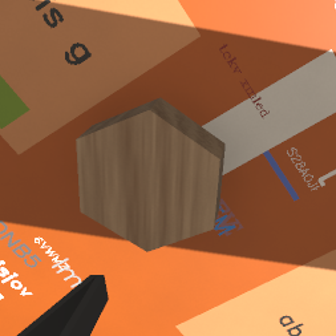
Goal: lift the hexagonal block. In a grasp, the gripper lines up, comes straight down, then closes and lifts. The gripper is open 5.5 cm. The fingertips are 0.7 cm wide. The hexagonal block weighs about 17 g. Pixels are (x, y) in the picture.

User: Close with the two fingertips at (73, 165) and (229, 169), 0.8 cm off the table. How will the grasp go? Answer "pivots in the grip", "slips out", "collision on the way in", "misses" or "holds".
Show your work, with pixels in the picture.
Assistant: Way in: clear.
The fingers overlap it by 0.7 cm from their tips.
Width at the pads: 4.7 cm
Once gripped, the pads press on it about 5° from head-on.
Weight: about 17 g
Center of mass: (153, 177), 0.4 cm horizontally from the middle of where it's gripped
The pads can hold that.
Answer: holds
